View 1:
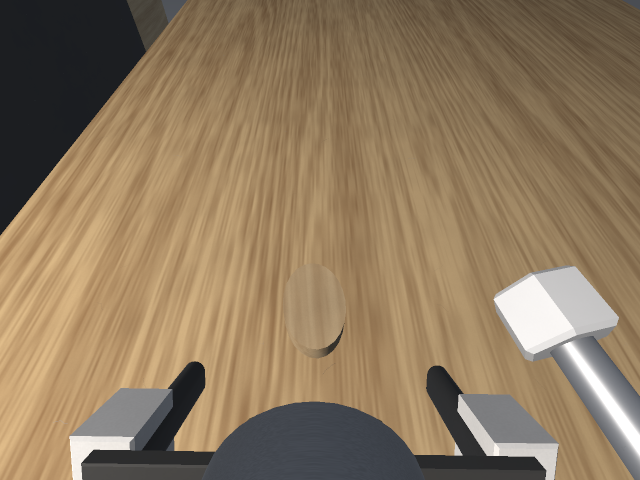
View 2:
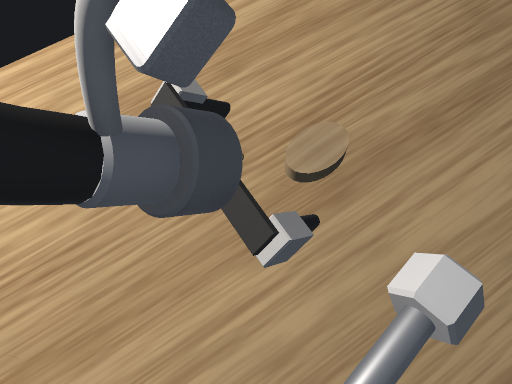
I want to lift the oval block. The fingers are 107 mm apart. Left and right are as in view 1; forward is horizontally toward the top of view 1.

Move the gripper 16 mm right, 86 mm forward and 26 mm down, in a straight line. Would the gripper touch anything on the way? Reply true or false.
false

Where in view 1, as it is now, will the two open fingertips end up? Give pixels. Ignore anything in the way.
(264, 260) and (414, 263)

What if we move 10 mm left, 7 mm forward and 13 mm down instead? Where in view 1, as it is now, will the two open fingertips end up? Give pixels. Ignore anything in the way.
(196, 369) and (397, 373)
